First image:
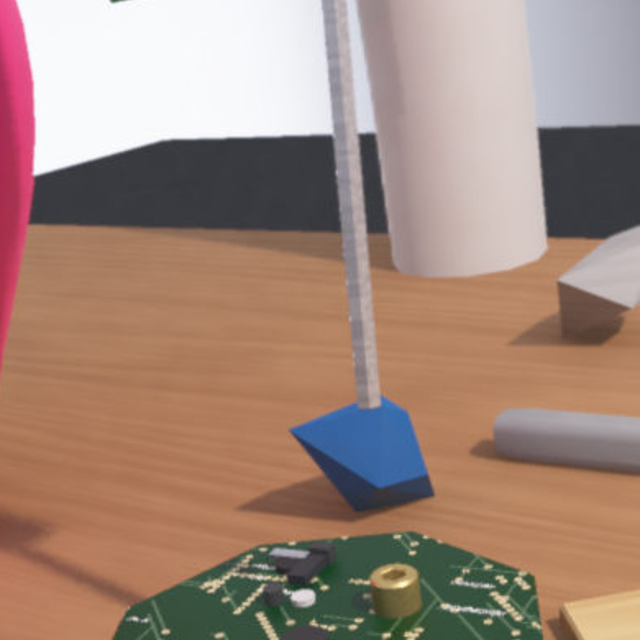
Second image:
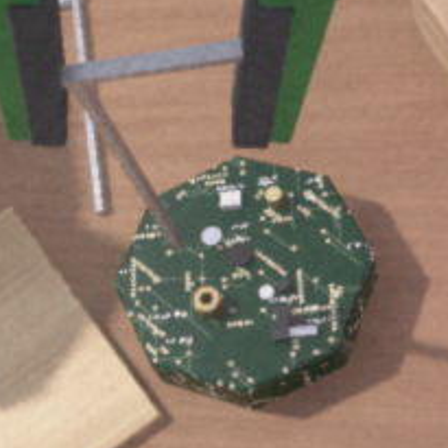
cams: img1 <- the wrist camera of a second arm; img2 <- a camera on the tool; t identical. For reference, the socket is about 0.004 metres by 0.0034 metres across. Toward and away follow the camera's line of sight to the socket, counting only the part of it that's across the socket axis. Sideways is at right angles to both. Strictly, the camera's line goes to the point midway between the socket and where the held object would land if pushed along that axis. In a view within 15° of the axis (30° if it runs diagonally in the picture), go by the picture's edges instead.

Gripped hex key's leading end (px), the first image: [369, 406]
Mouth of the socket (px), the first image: [393, 574]
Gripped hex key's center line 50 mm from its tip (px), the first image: [336, 34]
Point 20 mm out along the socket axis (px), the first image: [376, 451]
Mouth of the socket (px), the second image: [206, 298]
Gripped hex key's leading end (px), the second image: [179, 245]
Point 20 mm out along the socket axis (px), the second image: [189, 265]
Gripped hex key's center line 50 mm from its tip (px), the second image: [124, 156]
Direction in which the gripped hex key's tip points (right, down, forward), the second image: [0.24, 0.26, 0.94]
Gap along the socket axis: 27.7 mm
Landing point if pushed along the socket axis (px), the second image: [203, 291]
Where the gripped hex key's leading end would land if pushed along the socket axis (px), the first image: [392, 581]
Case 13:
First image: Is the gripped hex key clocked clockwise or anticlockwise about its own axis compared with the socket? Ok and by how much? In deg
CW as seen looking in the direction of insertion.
Hard to tell from this view: probably between 20° clockwise and 9° anticlockwise. I'd look again from closer, or from another side.
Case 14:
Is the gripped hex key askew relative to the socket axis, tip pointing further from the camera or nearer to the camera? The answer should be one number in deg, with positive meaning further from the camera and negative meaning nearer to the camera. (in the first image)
-6
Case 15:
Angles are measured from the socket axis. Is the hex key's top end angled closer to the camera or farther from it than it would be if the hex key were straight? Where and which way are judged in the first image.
It's angled farther from the camera.
